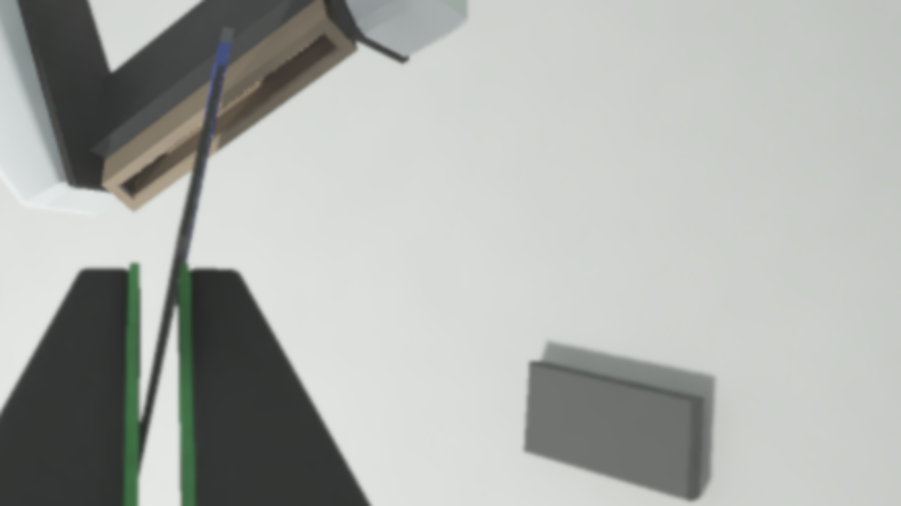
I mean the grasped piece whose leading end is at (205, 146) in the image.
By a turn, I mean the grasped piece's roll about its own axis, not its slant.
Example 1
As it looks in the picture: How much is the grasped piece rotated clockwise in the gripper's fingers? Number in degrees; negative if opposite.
+9
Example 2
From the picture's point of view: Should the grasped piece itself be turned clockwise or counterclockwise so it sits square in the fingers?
counterclockwise
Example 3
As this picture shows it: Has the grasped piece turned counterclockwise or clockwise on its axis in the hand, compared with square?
clockwise
